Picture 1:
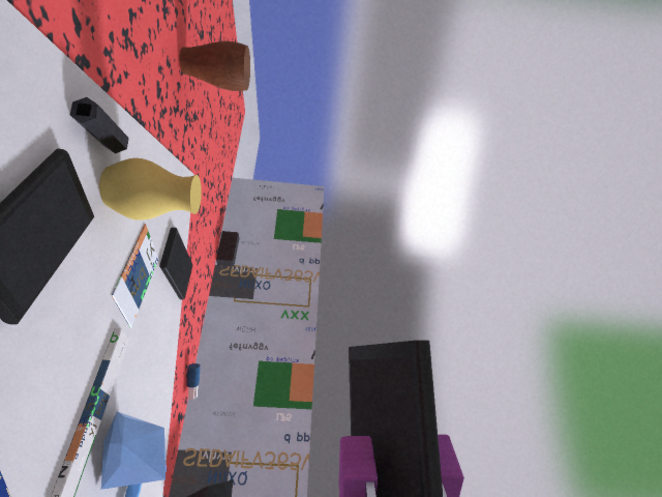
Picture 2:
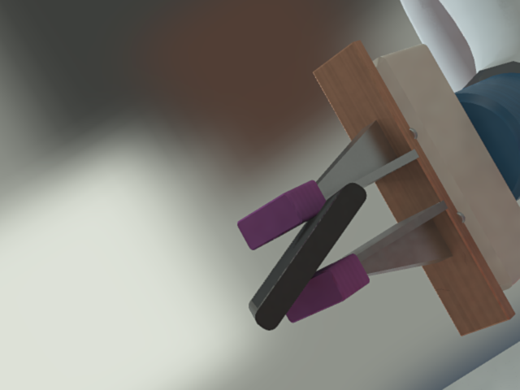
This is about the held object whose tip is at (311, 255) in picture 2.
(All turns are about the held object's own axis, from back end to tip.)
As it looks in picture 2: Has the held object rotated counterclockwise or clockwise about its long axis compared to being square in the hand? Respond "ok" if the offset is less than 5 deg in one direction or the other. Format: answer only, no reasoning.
counterclockwise

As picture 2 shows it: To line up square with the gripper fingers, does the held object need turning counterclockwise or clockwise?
clockwise

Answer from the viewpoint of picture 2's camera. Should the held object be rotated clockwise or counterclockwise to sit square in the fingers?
clockwise

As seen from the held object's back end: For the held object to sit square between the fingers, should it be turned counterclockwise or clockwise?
counterclockwise
